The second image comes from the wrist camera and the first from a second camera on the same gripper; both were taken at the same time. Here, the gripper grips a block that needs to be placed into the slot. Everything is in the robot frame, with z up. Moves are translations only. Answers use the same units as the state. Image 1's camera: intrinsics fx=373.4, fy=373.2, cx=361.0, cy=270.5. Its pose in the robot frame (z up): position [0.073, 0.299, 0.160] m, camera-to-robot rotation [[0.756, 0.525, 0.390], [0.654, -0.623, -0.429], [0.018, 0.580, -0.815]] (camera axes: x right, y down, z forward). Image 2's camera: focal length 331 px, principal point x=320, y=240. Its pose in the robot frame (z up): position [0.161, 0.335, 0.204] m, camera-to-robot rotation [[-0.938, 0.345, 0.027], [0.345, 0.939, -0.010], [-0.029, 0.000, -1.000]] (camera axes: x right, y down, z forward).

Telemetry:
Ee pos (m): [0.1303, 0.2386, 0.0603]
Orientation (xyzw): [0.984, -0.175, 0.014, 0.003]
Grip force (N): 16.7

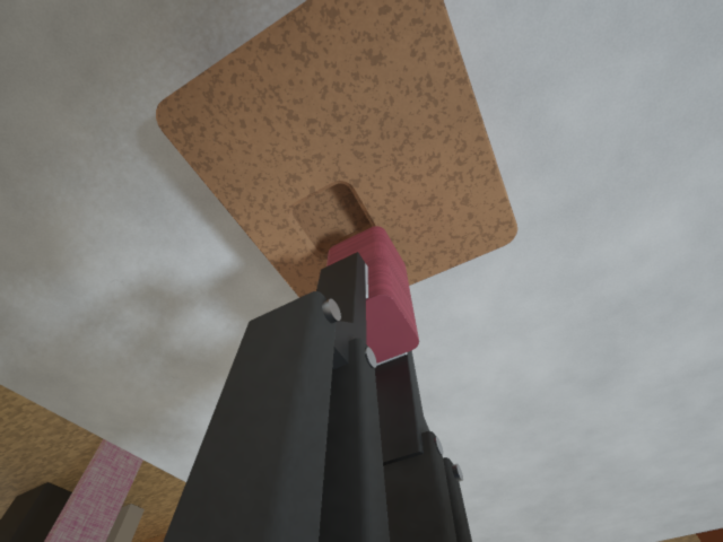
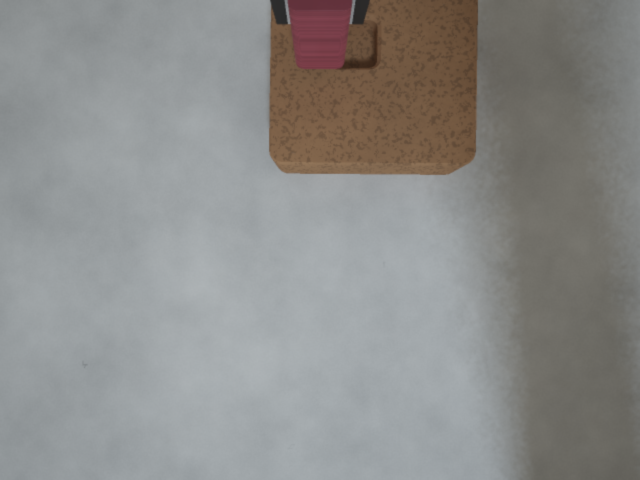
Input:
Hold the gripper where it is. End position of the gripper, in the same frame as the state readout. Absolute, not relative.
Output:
[0.1303, 0.2386, 0.0603]
